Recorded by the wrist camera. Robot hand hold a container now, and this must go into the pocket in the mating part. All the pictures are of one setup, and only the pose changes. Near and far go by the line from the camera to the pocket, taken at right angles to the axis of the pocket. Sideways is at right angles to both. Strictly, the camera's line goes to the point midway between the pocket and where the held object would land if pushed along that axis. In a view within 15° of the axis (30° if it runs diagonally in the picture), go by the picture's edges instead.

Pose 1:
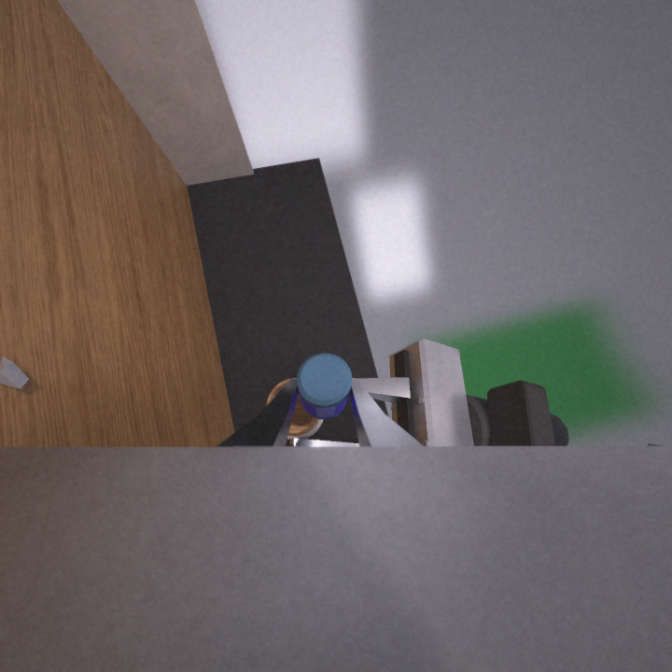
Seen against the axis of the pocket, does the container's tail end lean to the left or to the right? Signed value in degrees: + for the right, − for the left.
0
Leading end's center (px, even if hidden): (324,397)
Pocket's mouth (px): (294,404)
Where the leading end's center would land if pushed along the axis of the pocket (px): (324,403)

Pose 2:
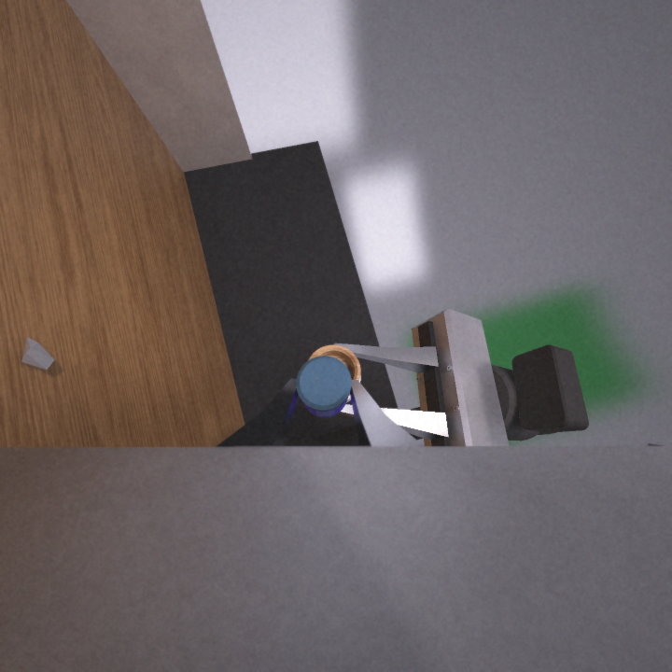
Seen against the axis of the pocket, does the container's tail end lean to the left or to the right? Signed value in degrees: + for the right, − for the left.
-1
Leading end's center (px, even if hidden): (325,394)
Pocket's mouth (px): (333,369)
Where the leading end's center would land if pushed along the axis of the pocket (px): (325,397)

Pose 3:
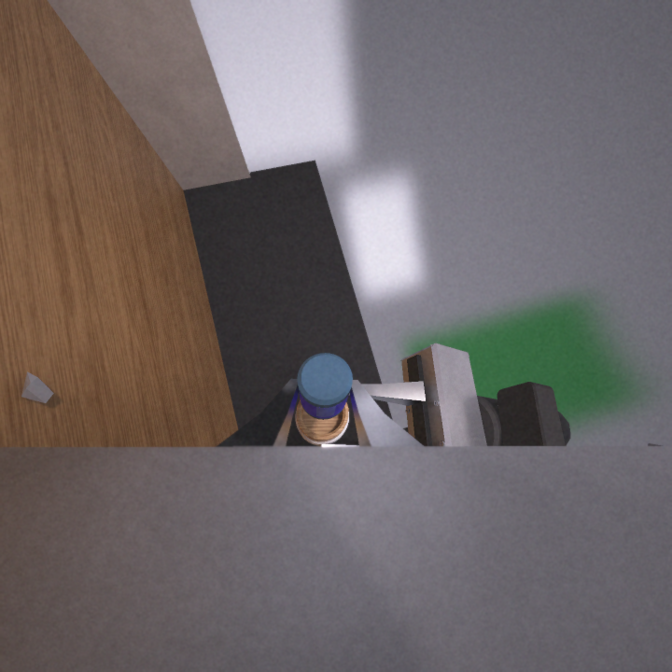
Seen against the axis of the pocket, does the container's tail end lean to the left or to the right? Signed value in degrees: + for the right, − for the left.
1
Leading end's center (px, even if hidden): (323,397)
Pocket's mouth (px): (322,412)
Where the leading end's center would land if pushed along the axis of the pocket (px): (323,407)

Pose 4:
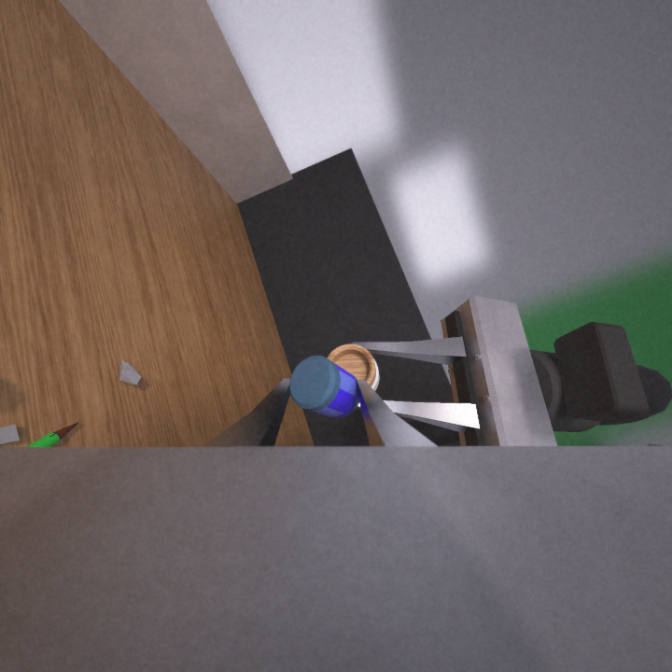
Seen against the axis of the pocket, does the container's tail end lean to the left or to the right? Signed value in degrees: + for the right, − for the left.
-15
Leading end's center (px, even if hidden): (341,395)
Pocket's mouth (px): (349,367)
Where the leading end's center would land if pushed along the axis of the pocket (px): (346,402)

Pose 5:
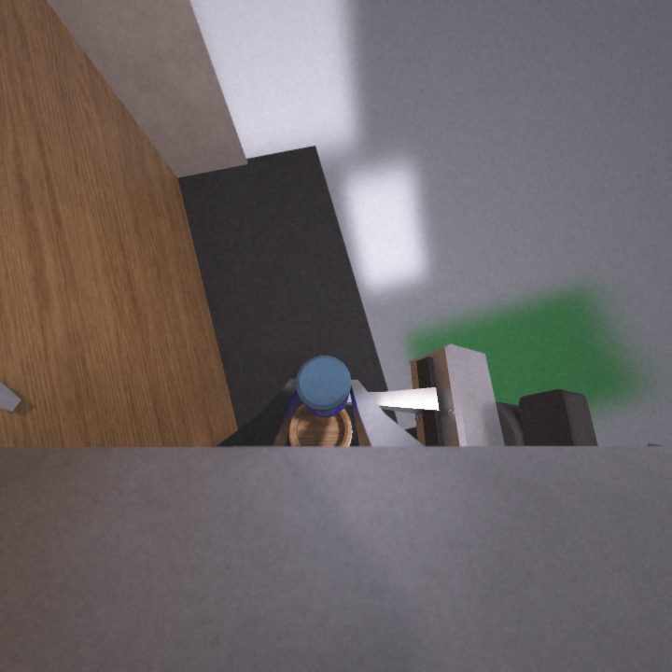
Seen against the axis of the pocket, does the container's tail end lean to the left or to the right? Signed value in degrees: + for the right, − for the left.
-2
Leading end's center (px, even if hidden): (325,394)
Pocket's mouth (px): (320,428)
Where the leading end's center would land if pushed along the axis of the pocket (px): (325,395)

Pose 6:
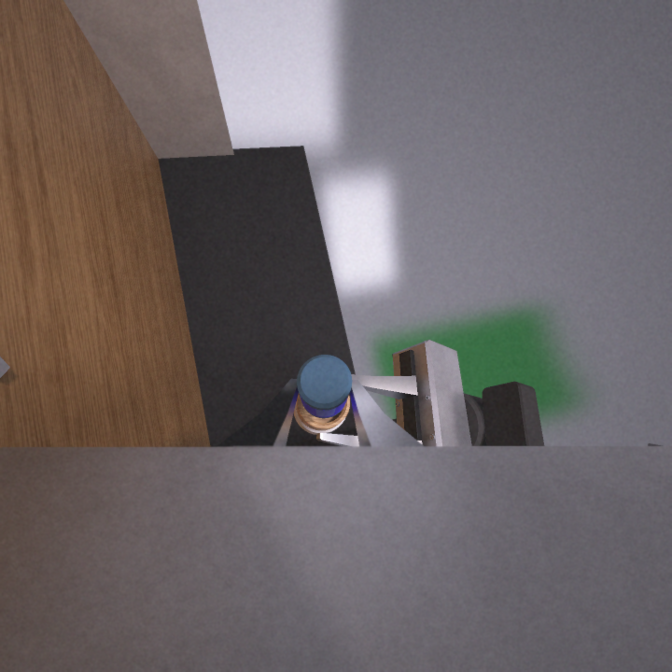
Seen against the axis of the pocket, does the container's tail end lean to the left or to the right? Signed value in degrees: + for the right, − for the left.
-8
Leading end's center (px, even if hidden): (324,395)
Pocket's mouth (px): (324,400)
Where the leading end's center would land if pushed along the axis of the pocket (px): (319,402)

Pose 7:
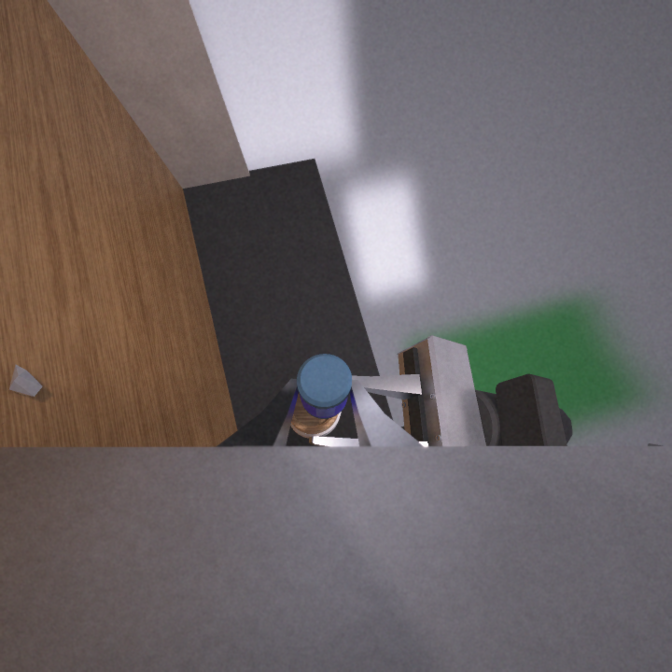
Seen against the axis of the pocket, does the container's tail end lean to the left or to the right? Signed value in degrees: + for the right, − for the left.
0
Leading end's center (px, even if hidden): (324,396)
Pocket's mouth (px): (313,403)
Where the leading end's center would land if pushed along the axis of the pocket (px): (324,403)
